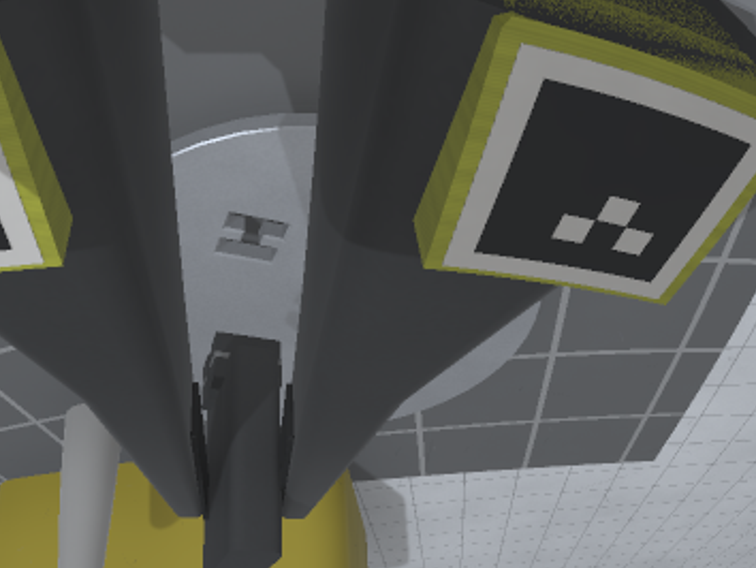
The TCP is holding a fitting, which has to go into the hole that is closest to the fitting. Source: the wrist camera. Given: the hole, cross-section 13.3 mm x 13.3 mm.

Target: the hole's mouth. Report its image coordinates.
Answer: (252, 239)
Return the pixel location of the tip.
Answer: (240, 352)
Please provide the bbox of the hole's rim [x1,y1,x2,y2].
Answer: [217, 214, 288, 263]
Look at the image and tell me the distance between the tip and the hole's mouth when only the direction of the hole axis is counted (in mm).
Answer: 29.7 mm
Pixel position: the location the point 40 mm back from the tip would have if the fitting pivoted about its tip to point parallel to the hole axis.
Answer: (239, 541)
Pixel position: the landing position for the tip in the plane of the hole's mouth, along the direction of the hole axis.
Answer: (241, 247)
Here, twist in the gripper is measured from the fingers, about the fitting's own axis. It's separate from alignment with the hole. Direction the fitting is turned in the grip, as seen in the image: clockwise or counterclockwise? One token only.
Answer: clockwise
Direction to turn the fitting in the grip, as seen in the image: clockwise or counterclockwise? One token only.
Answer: counterclockwise
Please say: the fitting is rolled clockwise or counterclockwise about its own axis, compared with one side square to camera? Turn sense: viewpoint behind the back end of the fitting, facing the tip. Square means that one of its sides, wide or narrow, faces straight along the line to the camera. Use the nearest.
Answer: clockwise
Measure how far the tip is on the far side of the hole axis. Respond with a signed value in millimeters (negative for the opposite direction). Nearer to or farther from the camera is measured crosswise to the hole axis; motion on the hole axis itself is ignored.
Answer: 2.7
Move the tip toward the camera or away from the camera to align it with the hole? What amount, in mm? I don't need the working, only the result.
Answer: toward, 2.7 mm
